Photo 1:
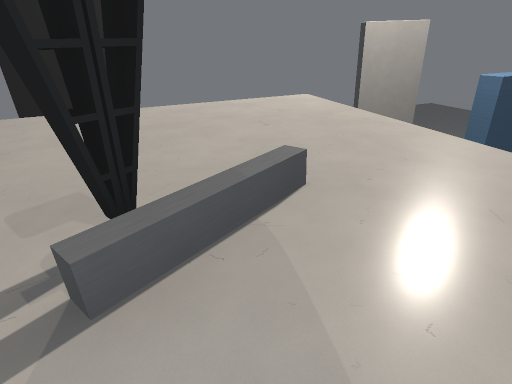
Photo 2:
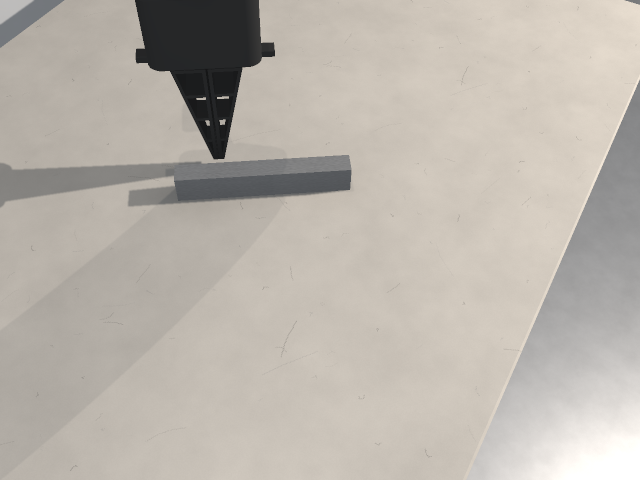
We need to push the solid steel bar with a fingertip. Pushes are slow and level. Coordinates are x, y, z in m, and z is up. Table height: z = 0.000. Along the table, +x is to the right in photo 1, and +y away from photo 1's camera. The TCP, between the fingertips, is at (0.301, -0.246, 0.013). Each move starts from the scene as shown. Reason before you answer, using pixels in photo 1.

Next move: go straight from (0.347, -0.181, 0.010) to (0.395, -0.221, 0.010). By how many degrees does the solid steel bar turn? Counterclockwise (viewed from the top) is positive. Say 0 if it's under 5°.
Center of mass: (217, 205)
Path: (223, 171) to (298, 193)
Looking along the push, its line passes 0.041 m left of the center of mass.
Pushing on the left turns it clockwise.
Answer: -28

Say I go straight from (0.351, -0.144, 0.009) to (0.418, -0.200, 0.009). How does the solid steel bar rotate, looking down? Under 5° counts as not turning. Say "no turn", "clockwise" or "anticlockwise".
Center of mass: (217, 205)
Path: (232, 156) to (329, 180)
Looking along the push, its line passes 0.072 m left of the center of mass.
Pushing on the left turns it clockwise.
Answer: clockwise

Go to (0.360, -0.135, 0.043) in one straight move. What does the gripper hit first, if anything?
Path of the gripper's tip: (120, 216) to (241, 112)
Height above the table: 0.013 m to 0.043 m
Nothing is in the way.
Answer: Nothing
